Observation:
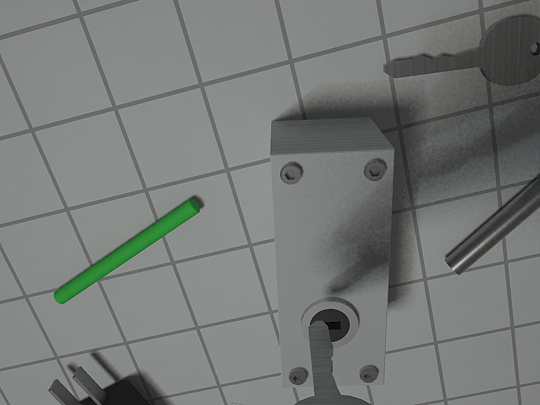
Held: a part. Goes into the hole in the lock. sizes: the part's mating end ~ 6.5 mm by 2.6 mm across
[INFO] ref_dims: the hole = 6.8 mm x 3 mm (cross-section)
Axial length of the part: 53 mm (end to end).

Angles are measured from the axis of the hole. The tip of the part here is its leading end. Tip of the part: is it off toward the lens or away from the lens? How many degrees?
Away from the lens, 3.2°
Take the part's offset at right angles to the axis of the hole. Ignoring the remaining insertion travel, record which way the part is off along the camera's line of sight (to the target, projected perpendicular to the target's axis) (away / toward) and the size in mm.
Toward, 9.3 mm
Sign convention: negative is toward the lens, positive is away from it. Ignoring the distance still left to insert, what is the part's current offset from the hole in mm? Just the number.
-9.3
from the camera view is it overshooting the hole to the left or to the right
to the left
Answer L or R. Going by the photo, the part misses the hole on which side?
L
